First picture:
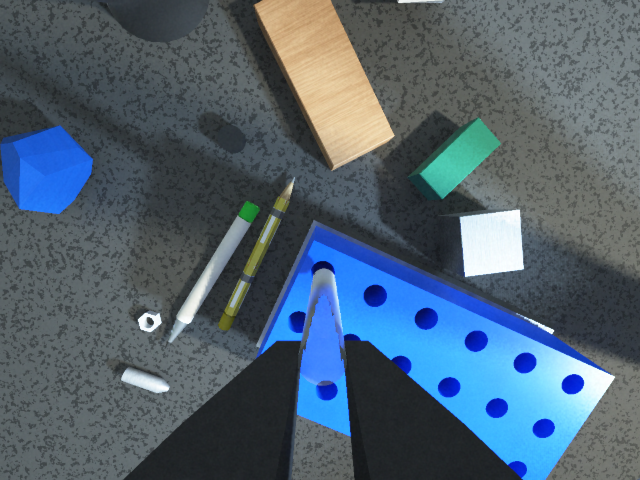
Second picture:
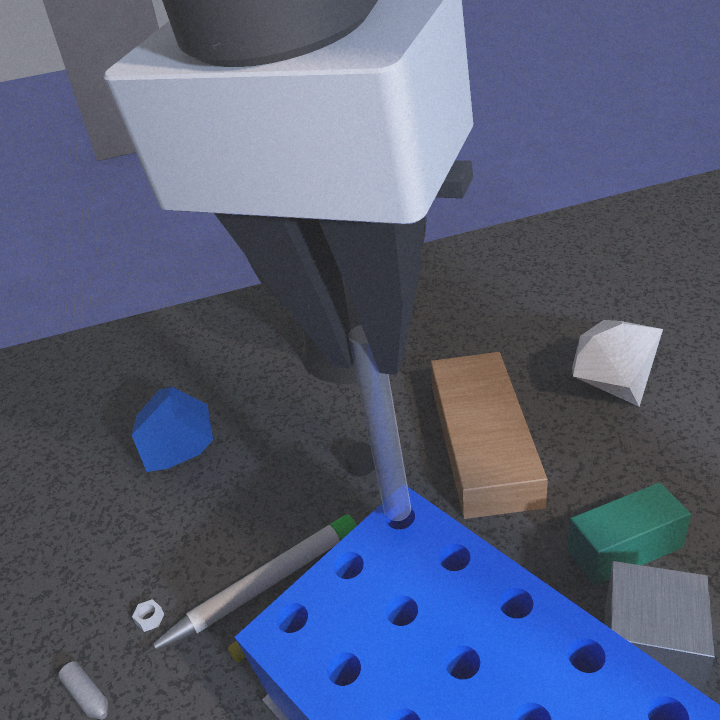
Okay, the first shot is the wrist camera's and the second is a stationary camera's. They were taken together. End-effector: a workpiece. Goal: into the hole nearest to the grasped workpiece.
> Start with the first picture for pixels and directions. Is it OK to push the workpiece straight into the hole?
No. Swing the workpiece's tail end 5 deg farther from the camera, pivoting on its tip. Move the workpiece 0.5 mm left and 1.9 mm closer to the camera. Then guide it straight in.
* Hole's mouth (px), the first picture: (322, 272)
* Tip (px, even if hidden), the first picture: (323, 279)
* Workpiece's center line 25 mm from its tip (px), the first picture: (323, 291)
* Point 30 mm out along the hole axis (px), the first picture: (322, 290)
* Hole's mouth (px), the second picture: (400, 517)
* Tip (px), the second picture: (397, 511)
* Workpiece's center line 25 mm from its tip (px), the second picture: (390, 471)
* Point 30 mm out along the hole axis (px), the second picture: (390, 474)
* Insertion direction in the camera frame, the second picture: [0.18, 0.73, 0.66]
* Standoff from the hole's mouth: 7.0 mm
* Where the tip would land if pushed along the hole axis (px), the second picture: (400, 520)
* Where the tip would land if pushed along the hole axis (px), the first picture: (323, 275)
